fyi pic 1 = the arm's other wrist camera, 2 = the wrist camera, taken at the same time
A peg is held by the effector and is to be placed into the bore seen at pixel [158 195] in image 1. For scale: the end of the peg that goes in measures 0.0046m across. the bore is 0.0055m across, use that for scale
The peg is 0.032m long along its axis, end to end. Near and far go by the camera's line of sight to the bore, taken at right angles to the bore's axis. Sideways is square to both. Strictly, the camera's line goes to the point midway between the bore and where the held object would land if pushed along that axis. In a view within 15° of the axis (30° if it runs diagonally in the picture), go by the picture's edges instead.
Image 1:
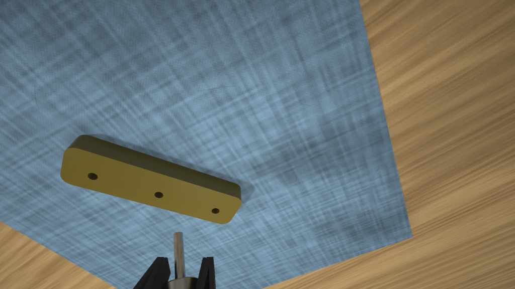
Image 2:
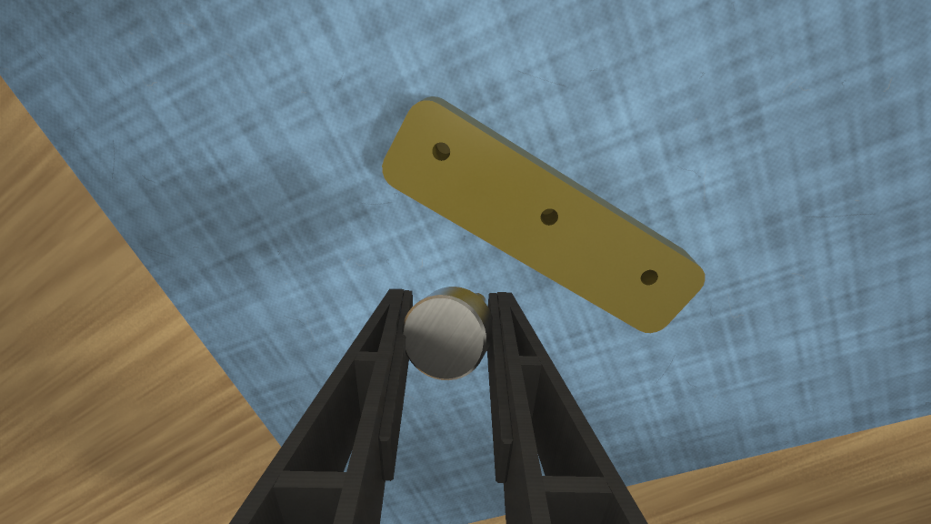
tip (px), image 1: [178, 233]
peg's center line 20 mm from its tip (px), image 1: [180, 276]
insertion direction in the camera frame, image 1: [-0.09, -0.56, 0.82]
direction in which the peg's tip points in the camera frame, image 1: [-0.24, -0.75, 0.62]
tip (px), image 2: [476, 302]
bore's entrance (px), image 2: [549, 217]
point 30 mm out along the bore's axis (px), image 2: [560, 255]
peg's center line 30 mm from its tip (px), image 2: [445, 335]
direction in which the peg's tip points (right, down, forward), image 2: [0.22, -0.12, 0.97]
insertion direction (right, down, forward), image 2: [0.07, -0.41, 0.91]
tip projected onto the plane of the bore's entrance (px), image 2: [483, 243]
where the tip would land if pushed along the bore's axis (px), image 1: [188, 181]
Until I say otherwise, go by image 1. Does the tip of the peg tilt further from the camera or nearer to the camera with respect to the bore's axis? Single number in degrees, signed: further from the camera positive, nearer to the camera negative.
-12
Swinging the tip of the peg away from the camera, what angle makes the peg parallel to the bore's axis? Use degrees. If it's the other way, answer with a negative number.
12
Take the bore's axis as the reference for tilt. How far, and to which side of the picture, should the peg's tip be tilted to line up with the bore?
14° to the right
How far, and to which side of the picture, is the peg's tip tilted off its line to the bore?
14° to the left
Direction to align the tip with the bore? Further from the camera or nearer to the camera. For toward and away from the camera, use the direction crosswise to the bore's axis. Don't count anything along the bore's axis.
further
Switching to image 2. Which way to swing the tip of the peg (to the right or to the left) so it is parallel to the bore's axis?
left
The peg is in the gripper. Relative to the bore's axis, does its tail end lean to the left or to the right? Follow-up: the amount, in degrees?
left, 7°
